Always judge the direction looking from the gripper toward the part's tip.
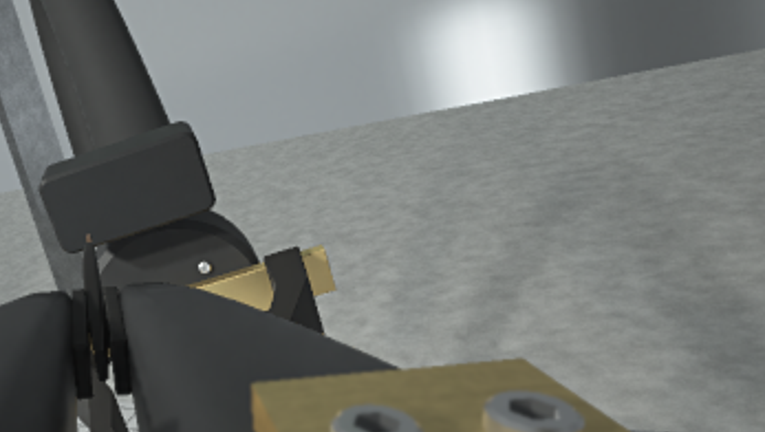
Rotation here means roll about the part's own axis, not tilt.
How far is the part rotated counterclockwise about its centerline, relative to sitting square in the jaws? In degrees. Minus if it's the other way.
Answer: 4.7
